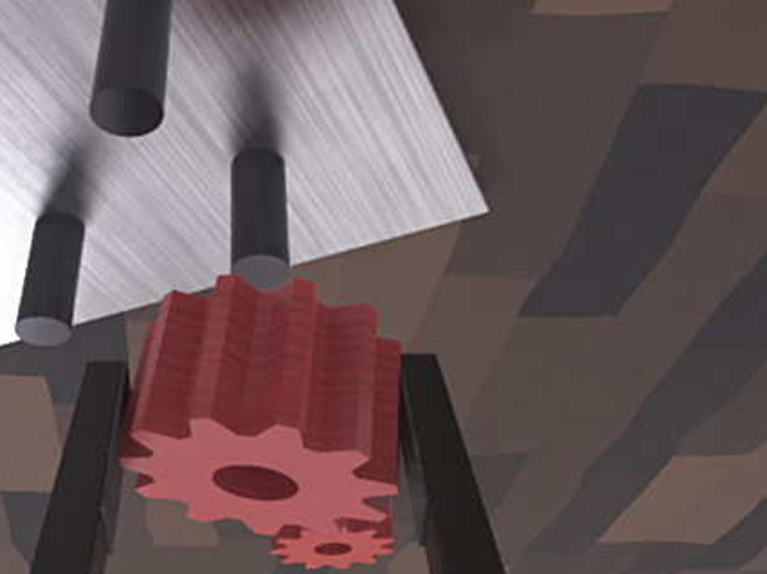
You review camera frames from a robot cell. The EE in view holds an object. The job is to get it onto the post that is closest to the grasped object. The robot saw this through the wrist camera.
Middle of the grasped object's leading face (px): (273, 345)
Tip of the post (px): (260, 272)
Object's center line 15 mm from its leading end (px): (261, 437)
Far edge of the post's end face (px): (260, 288)
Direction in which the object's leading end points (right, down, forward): [0.13, -0.71, 0.69]
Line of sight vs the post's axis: 57 degrees
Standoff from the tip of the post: 19.0 mm
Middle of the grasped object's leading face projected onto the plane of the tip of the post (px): (270, 245)
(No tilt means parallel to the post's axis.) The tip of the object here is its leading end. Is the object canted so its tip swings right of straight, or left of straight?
Right
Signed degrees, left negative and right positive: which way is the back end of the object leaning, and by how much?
-8°
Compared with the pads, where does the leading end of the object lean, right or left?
Right
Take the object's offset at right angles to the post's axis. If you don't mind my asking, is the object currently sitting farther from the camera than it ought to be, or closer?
closer
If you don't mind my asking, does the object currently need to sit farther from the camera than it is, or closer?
farther
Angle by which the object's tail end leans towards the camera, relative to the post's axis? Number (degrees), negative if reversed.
0
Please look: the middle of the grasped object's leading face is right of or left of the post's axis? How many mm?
1.9 mm right
